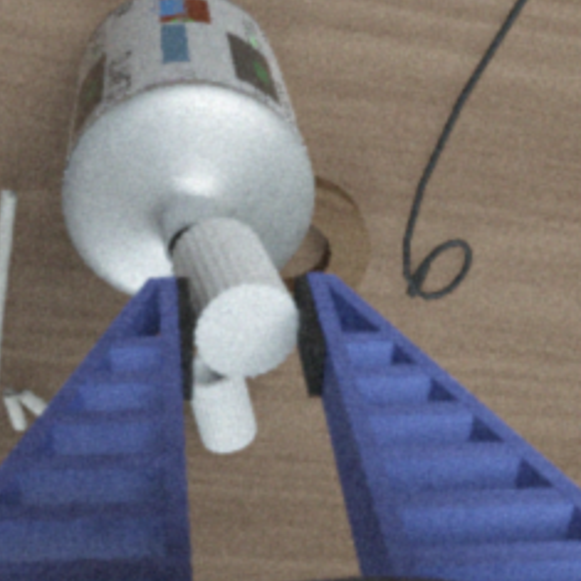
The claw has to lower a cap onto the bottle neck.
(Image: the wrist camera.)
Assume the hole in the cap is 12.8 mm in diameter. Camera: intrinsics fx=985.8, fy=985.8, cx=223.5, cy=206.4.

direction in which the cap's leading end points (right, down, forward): [-0.20, -0.39, 0.90]
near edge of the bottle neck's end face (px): (190, 221)
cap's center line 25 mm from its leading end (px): (248, 331)
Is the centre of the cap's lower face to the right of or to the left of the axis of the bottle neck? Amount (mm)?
right, 4.0 mm
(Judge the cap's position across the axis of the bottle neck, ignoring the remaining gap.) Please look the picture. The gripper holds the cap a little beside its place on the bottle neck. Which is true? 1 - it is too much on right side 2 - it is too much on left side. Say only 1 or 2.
1
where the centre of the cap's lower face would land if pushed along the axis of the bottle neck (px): (215, 246)
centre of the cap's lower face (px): (216, 260)
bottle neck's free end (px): (193, 247)
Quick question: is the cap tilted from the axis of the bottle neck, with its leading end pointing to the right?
no
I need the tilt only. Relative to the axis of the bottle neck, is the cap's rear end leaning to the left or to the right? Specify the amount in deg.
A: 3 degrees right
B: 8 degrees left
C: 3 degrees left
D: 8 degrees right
D
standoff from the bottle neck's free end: 5.0 mm
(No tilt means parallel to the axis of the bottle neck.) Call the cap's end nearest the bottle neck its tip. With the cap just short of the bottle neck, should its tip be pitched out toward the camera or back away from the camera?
Out toward the camera
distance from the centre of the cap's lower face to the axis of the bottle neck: 4.0 mm
